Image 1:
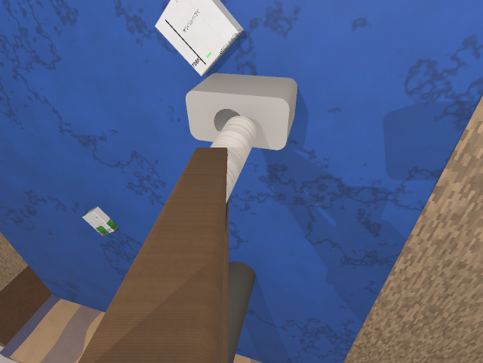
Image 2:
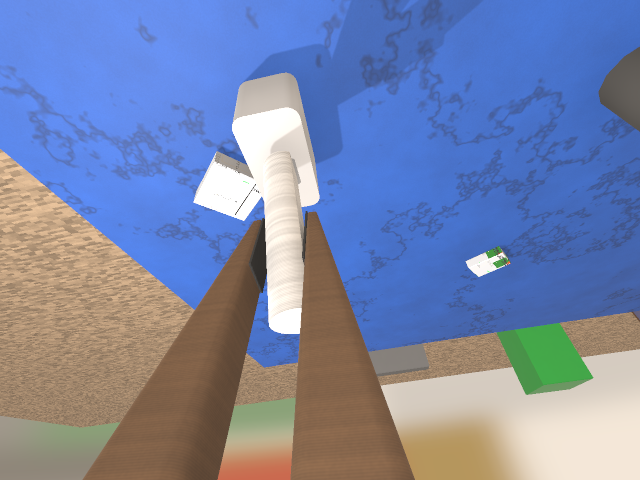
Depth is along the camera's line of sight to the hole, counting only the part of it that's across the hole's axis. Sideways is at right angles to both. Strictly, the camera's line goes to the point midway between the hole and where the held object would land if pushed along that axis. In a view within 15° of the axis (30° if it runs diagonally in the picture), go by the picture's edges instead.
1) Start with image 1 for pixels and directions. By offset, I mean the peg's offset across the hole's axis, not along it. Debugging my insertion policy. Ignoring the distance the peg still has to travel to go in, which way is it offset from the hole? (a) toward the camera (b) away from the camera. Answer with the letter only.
a
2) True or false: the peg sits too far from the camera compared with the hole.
False
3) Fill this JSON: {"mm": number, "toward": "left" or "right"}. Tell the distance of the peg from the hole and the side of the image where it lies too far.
{"mm": 9.1, "toward": "right"}
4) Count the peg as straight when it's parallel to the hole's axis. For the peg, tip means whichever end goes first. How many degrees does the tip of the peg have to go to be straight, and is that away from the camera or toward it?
3°, away from the camera
